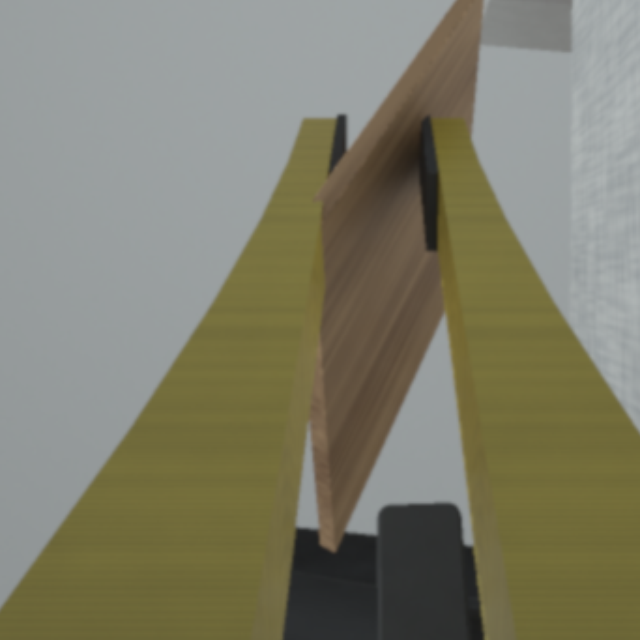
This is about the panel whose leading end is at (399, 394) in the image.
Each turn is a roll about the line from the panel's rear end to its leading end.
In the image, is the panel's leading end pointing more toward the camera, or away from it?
Away
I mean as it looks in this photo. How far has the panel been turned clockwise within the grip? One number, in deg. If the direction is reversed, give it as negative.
25.6
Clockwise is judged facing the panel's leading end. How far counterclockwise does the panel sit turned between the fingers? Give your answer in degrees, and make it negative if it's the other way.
25.6
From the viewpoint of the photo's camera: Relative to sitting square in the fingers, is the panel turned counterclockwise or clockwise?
Clockwise
